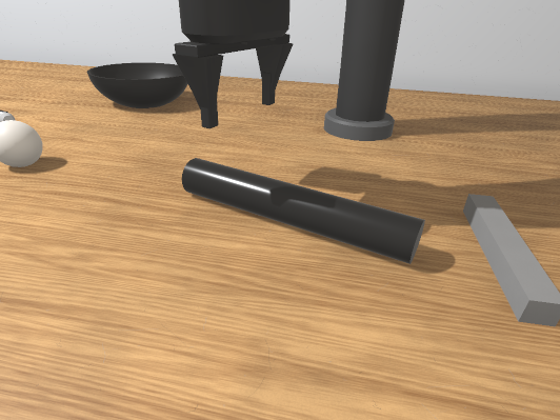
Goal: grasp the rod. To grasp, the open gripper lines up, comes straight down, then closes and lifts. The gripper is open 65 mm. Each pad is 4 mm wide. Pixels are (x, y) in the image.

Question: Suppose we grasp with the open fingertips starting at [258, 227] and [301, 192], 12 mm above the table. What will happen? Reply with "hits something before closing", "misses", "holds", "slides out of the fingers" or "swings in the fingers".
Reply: holds
